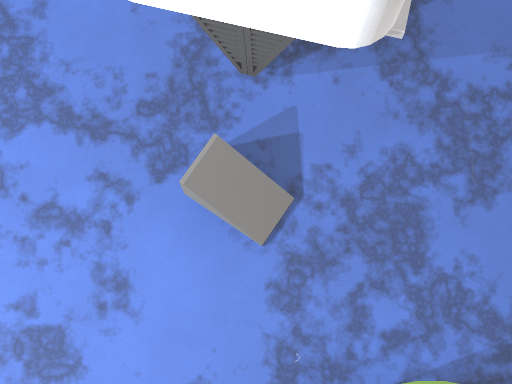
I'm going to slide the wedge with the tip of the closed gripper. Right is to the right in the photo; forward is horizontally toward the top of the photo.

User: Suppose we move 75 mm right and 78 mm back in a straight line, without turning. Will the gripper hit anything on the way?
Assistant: No.
